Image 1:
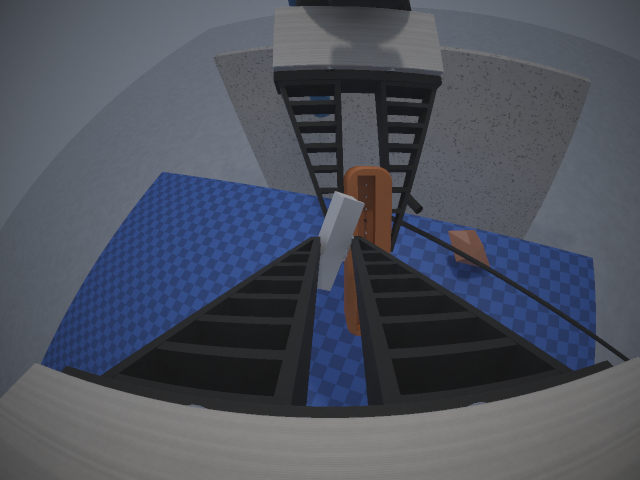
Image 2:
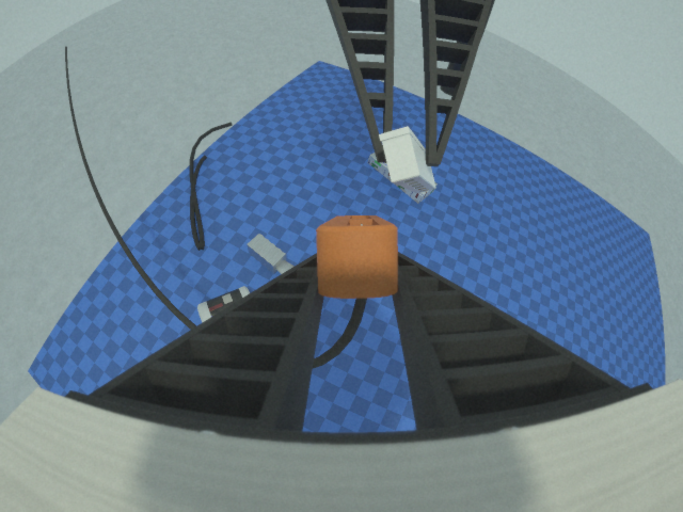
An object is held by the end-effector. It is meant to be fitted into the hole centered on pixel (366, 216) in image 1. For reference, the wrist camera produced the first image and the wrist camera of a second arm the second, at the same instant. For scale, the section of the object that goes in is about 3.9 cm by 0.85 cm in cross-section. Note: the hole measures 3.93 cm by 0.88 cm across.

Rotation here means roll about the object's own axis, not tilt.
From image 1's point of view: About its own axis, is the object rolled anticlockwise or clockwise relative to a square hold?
Clockwise

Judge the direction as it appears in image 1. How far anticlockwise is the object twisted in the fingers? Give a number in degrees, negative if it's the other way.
-22

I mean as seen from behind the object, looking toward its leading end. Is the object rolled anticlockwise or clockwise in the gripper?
Clockwise

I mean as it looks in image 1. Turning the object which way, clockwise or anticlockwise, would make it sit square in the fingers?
Anticlockwise
